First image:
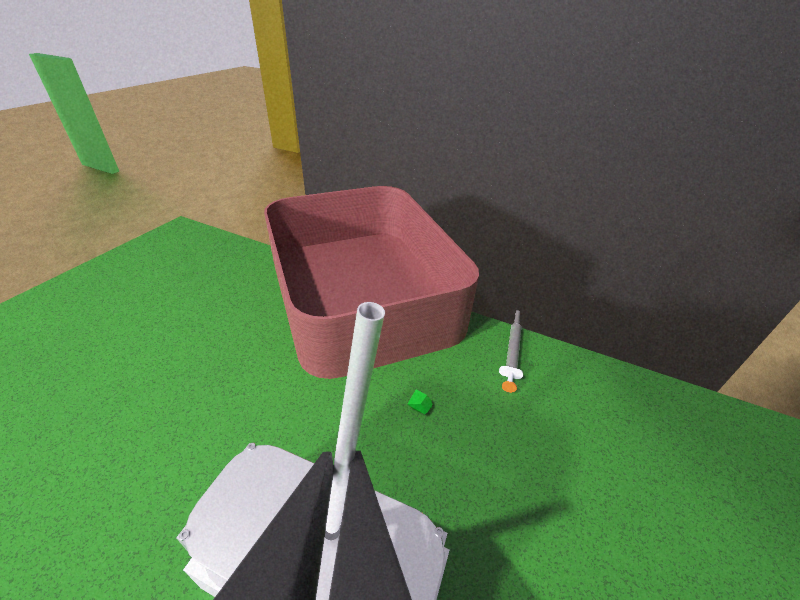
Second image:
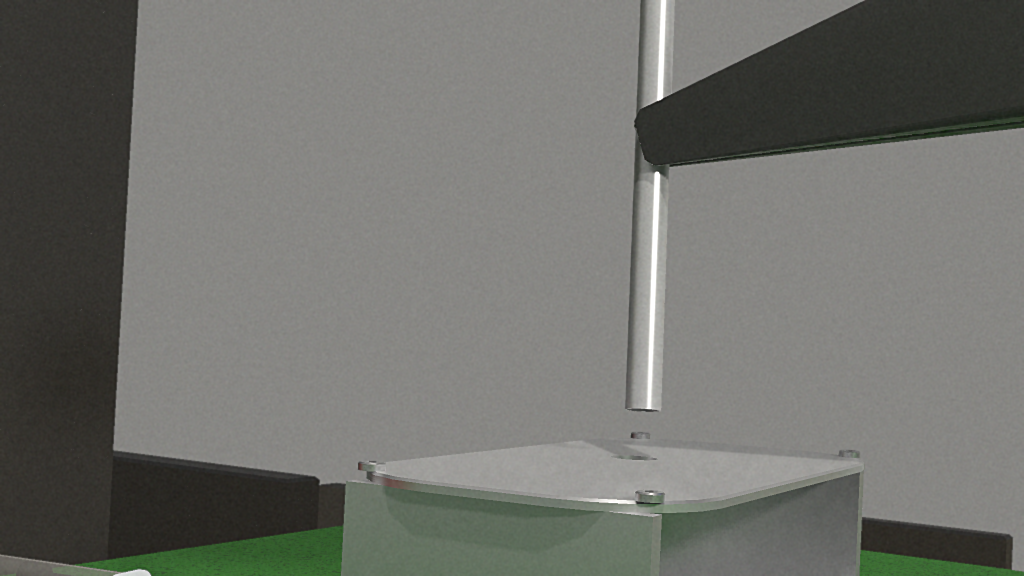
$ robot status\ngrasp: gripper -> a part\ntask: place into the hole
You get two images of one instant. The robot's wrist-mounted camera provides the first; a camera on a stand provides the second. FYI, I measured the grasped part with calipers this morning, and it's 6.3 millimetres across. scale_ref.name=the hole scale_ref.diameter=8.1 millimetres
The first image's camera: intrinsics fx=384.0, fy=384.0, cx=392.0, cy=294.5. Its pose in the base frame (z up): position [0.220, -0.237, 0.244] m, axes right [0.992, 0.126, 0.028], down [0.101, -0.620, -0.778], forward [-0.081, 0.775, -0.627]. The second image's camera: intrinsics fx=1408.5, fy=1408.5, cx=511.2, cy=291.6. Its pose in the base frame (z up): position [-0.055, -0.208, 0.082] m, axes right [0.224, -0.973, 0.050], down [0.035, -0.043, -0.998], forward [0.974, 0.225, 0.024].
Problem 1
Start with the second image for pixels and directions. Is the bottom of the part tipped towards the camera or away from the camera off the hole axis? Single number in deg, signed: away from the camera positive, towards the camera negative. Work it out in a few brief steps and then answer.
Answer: If it were straight, the part would be seen about 87° from end-on
It's seen about 95° from end-on
Its rear end leans 95 - 87 = 8° away from the camera, so its bottom points towards the camera
Answer: -8

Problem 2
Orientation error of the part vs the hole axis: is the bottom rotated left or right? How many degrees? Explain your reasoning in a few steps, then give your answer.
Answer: Bottom at (642, 410)
50 mm back along its center line: (652, 134)
If it were straight, that would be at (656, 125)
The difference has a component of 3.2 px left
At about 5.63 px/mm, that's 3.2 / 5.63 = 0.6 mm
Its rear end leans asin(0.6 / 50) = 1° that way, so its bottom points right
Answer: Right, 1°

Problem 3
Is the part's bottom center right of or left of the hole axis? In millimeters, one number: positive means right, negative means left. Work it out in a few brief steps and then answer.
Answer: Bottom at (642, 410), hole at (634, 457)
Gap along the axis ≈ 8.3 mm
Pushed straight in, it lands at (640, 457)
Its miss has a component of 6.6 px right
Scale that way ≈ 5.75 px/mm
Offset = 6.6 / 5.75 = 1.1 mm
Answer: +1.1
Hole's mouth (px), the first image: (332, 529)
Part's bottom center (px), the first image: (332, 524)
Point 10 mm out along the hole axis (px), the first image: (330, 520)
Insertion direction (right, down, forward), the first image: [-0.03, 0.78, 0.63]
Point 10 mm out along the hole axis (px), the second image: (636, 400)
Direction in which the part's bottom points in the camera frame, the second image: [-0.05, 0.98, -0.17]
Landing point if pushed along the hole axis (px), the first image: (333, 532)

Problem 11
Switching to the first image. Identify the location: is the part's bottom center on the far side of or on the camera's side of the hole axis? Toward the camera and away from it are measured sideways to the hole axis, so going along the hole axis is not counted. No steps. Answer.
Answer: Camera's side

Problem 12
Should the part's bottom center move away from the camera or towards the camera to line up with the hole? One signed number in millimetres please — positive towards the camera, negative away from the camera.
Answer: -1.3
